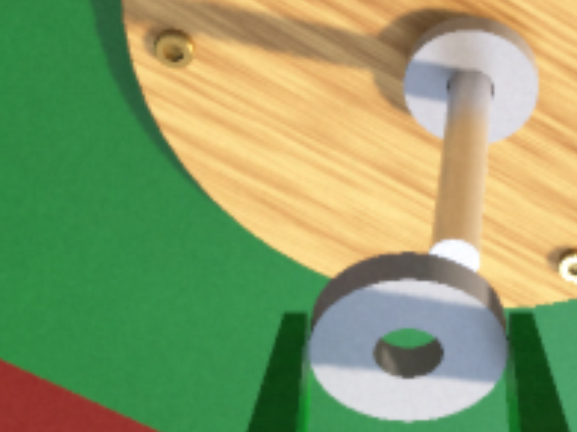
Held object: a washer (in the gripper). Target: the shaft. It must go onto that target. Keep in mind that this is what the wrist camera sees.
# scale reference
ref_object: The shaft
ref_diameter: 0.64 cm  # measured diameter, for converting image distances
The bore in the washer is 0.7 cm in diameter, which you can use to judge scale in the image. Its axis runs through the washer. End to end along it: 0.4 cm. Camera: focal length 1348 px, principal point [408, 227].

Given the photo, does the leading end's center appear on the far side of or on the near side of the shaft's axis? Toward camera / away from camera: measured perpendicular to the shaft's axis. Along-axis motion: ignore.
near side
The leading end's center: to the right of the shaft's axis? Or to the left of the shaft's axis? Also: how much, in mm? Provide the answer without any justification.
4.3 mm left
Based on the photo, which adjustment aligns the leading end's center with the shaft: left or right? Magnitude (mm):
4.3 mm right
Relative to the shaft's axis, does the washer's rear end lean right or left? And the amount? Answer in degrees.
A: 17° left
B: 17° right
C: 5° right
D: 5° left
C
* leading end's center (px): [408, 323]
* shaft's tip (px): [453, 260]
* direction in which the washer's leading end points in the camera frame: [0.00, -0.64, 0.77]
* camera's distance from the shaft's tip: 16.8 cm
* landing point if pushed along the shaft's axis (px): [428, 169]
